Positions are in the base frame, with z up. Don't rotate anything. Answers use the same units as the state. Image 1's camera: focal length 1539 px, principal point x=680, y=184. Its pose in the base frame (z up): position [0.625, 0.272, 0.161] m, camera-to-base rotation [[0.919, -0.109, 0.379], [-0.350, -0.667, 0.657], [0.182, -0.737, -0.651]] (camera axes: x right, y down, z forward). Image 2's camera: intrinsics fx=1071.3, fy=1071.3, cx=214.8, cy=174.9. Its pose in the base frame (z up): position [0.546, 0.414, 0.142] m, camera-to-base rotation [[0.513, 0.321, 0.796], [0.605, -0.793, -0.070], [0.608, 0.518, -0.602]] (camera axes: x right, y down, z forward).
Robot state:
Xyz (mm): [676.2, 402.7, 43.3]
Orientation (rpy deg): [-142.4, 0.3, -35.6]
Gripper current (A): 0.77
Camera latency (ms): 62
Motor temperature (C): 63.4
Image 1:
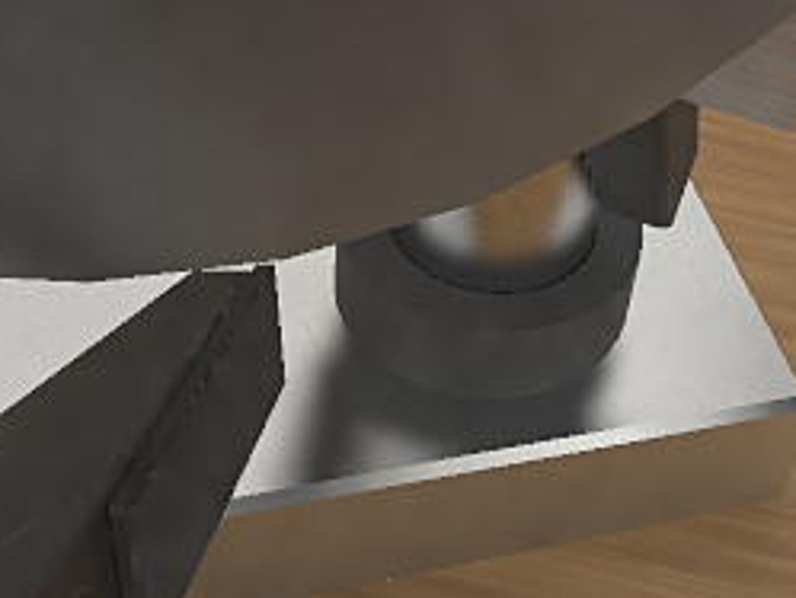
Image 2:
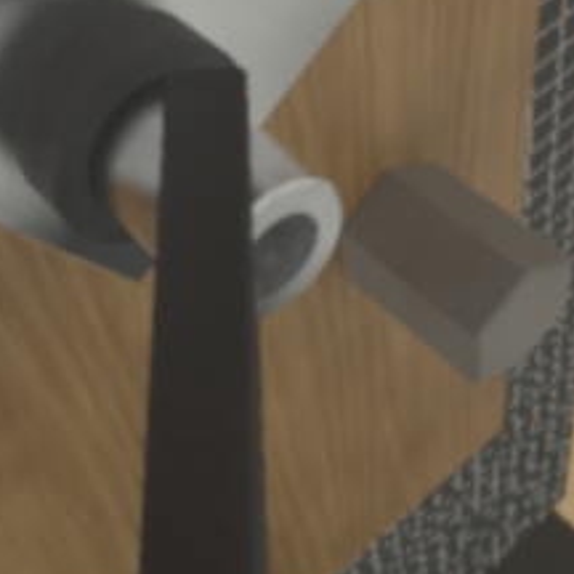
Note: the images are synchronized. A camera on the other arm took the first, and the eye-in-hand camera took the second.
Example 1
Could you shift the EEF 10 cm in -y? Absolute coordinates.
[676.2, 302.7, 43.3]

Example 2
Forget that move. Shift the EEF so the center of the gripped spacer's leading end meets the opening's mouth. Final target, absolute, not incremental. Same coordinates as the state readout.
[676.3, 402.8, 43.1]

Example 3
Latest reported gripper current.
0.77 A
